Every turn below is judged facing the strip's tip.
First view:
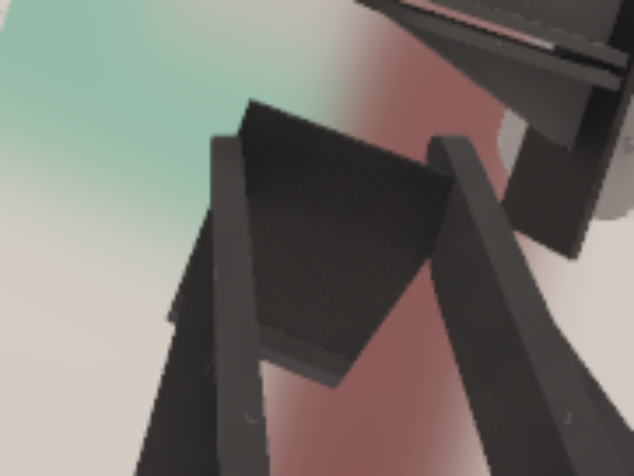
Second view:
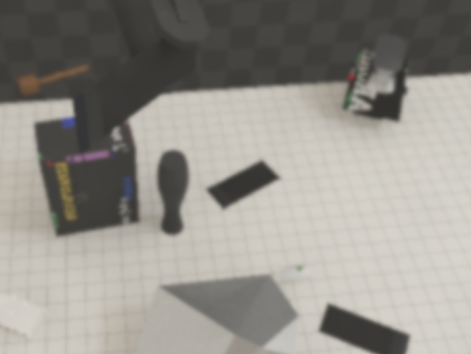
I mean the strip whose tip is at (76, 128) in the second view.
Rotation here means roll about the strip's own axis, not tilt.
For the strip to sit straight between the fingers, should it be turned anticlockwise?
No

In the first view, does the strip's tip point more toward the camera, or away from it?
Away
